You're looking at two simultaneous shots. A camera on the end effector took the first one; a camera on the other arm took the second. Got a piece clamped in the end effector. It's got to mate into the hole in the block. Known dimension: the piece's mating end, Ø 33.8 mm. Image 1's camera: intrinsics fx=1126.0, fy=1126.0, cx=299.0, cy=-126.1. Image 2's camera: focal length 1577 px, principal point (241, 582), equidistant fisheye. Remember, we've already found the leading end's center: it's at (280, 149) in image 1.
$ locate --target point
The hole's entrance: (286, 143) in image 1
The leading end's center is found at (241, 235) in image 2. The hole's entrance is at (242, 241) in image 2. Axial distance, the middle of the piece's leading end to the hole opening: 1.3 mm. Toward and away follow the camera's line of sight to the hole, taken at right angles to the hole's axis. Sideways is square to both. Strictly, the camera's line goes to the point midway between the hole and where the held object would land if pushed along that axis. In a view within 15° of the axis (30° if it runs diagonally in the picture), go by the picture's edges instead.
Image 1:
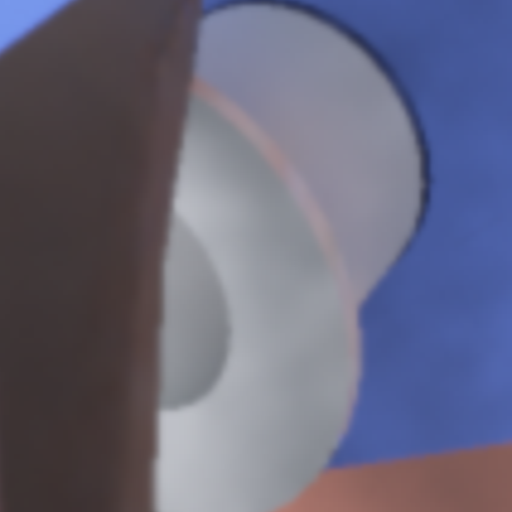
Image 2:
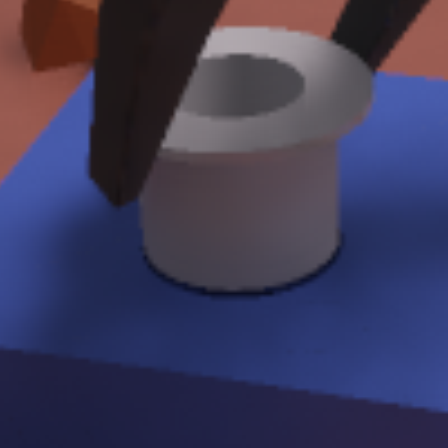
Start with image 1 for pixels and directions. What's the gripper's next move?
It's lined up and straight, so guide it straight in.
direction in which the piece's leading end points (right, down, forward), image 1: [0.47, -0.22, 0.85]
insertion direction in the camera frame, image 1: [0.47, -0.22, 0.85]
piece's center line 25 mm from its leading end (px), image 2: (234, 108)
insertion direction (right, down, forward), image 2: [0.04, 0.71, 0.70]
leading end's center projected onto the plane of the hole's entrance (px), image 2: (241, 242)
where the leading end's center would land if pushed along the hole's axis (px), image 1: (286, 144)
